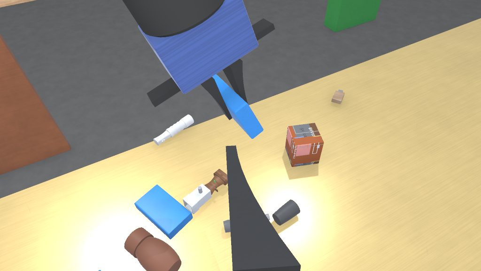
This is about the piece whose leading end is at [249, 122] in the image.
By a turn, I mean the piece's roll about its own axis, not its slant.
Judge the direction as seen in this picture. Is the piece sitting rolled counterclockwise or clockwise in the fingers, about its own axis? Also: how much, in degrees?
counterclockwise, 5 deg

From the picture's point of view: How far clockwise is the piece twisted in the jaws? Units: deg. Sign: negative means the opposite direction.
-5

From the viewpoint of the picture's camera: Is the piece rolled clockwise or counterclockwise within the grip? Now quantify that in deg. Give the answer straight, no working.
counterclockwise, 5 deg
